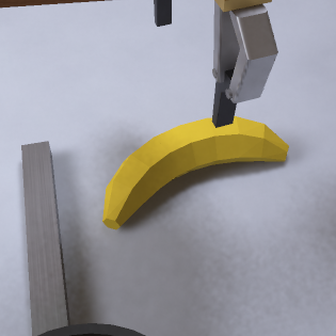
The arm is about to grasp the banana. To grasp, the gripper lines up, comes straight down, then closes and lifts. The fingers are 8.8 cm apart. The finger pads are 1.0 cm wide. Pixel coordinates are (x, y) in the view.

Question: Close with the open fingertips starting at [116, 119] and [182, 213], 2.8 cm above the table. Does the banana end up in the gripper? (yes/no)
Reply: no
